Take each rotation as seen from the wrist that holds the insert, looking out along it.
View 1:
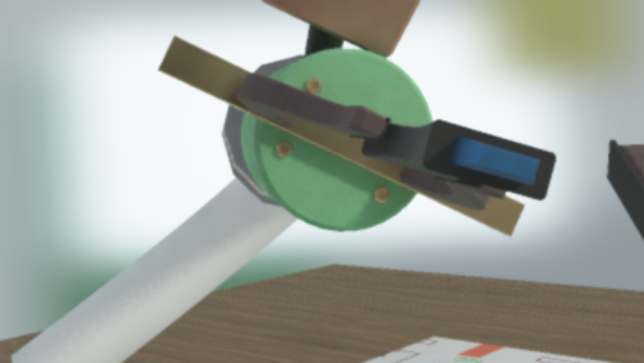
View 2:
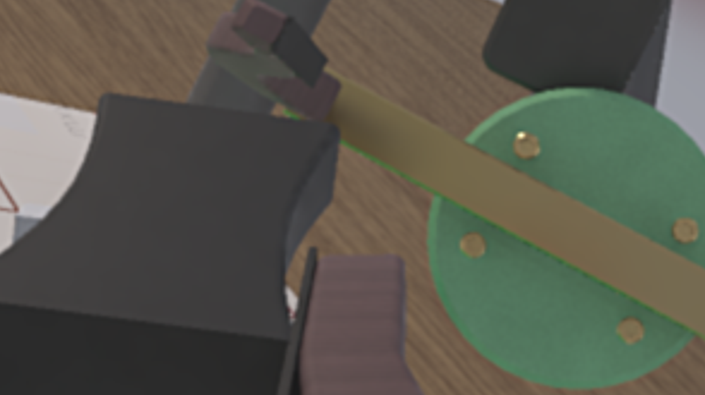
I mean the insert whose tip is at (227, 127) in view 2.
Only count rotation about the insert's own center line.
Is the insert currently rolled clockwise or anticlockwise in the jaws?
clockwise
